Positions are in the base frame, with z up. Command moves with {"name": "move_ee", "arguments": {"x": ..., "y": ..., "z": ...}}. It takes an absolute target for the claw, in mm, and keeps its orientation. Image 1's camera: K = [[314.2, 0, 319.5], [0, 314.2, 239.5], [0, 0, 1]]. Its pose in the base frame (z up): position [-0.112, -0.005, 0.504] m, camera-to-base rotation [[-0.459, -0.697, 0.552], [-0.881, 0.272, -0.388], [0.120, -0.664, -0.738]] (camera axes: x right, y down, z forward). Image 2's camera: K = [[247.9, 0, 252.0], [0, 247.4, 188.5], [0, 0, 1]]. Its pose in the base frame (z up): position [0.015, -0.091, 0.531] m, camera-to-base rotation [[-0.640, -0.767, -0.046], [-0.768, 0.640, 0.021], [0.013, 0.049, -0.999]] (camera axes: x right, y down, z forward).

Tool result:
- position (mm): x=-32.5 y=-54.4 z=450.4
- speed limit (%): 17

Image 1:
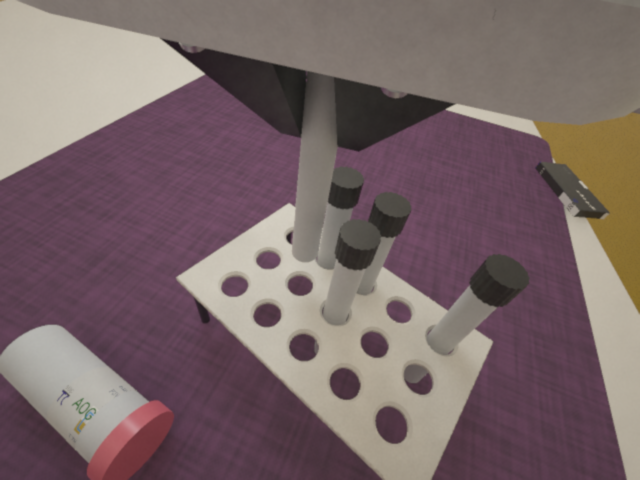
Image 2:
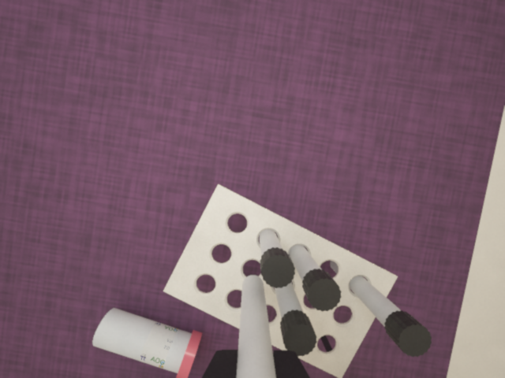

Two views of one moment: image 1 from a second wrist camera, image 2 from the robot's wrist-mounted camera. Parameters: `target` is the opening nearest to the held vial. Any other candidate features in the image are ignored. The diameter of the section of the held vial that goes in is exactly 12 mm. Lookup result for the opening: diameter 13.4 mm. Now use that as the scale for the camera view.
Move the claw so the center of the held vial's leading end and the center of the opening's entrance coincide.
{"name": "move_ee", "arguments": {"x": -33.0, "y": -54.0, "z": 426.7}}

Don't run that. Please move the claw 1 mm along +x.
{"name": "move_ee", "arguments": {"x": -31.5, "y": -54.4, "z": 450.4}}
